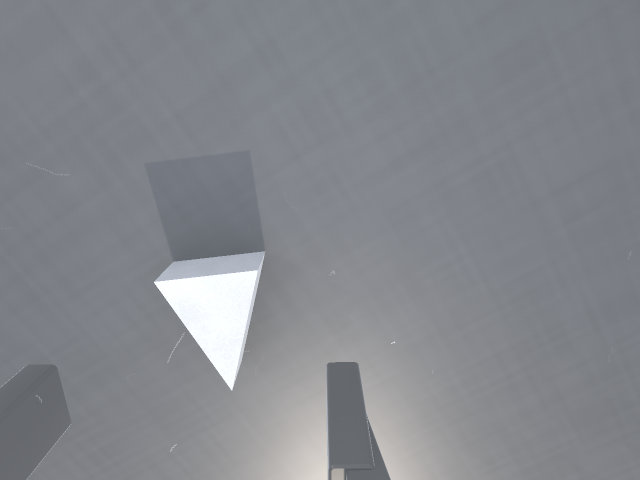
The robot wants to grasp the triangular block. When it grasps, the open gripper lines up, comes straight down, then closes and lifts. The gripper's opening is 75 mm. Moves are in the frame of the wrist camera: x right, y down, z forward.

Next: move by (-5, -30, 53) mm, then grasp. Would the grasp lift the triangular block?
Yes

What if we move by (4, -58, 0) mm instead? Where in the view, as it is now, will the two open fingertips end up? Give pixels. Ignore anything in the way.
(80, 191) and (340, 189)

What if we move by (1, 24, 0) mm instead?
(68, 477) and (329, 475)

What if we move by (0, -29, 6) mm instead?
(79, 291) and (326, 289)

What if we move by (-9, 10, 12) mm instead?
(61, 411) and (297, 409)

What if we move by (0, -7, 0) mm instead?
(65, 372) and (326, 369)

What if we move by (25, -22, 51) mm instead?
(204, 293) and (383, 292)
